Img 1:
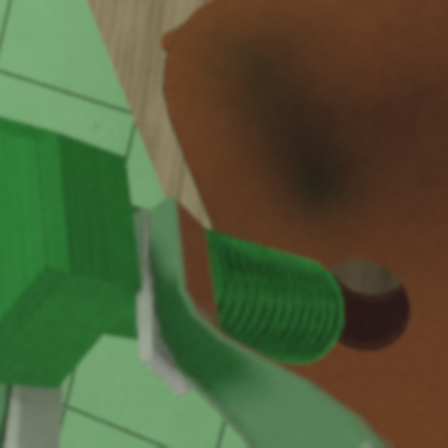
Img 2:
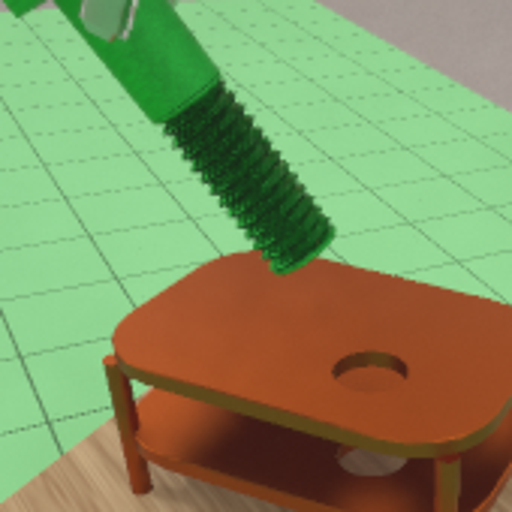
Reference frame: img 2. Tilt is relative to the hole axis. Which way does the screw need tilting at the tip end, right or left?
Left
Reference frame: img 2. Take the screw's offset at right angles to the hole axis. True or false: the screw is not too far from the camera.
False
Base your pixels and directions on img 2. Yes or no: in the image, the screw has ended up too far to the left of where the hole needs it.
Yes
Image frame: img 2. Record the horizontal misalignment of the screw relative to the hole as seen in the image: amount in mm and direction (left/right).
12 mm left
